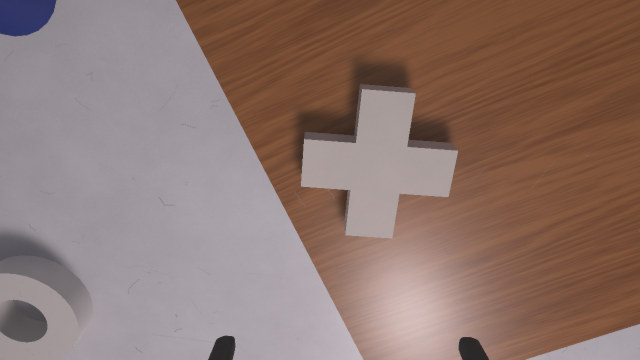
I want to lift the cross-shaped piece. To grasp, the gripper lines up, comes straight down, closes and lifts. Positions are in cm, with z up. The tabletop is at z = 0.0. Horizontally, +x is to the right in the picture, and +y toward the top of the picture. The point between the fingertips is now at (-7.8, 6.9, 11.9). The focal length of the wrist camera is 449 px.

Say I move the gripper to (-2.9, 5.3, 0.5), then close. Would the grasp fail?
Yes.

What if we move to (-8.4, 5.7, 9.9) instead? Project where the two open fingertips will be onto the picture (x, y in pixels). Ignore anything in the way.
(231, 329) and (425, 330)

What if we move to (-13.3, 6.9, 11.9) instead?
(70, 342) and (294, 344)

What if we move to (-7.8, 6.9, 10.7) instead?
(241, 317) and (449, 319)

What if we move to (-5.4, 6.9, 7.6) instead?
(311, 269) and (488, 270)

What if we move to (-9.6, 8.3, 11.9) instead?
(177, 310) and (409, 311)

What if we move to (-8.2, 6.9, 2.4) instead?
(260, 212) and (400, 212)

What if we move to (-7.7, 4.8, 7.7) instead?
(259, 312) and (429, 312)
